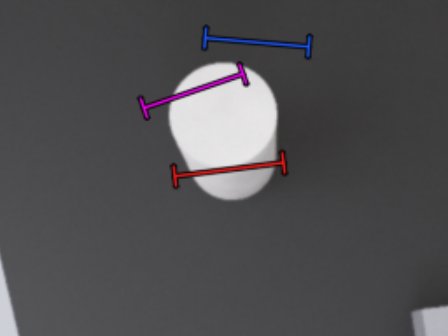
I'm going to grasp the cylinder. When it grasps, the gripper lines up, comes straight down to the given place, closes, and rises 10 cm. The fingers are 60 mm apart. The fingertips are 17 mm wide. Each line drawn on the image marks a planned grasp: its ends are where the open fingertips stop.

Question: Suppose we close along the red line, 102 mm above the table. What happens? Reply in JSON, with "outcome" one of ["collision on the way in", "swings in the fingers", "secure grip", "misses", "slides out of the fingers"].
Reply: {"outcome": "slides out of the fingers"}
